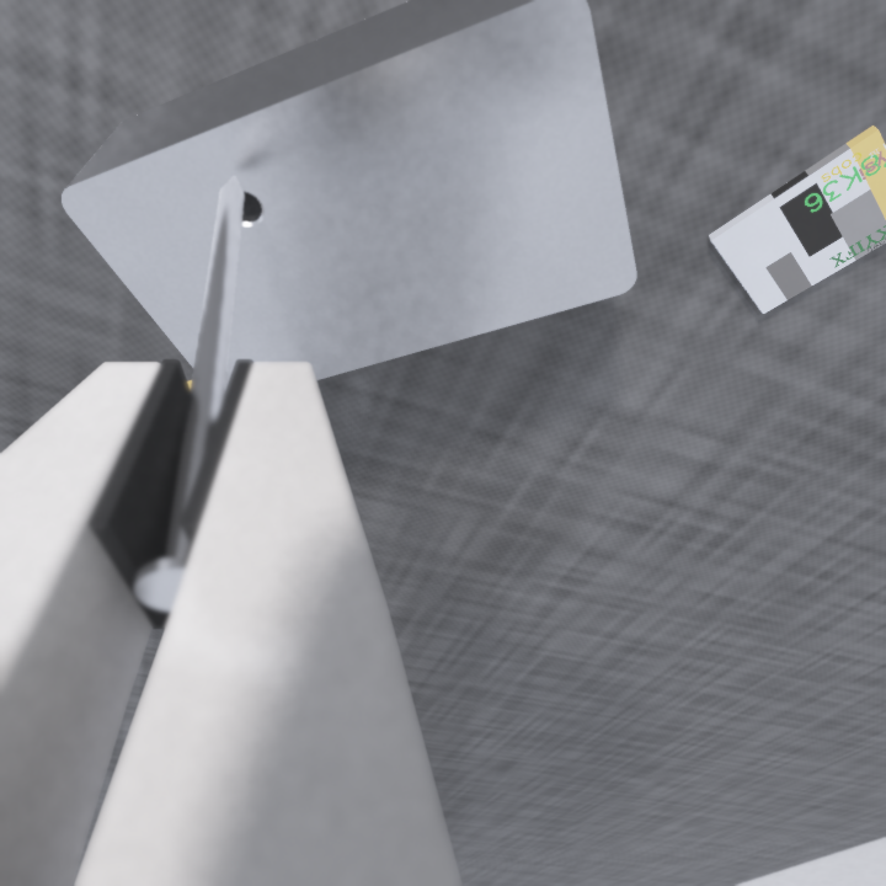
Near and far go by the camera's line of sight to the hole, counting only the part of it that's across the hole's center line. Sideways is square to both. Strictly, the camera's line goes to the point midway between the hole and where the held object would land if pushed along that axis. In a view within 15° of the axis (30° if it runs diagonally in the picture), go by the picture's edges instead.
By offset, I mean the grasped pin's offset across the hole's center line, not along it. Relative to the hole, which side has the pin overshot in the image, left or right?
Left
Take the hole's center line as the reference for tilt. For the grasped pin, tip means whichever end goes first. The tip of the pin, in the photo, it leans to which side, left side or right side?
left
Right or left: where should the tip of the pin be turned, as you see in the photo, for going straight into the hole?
right
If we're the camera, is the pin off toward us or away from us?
toward us
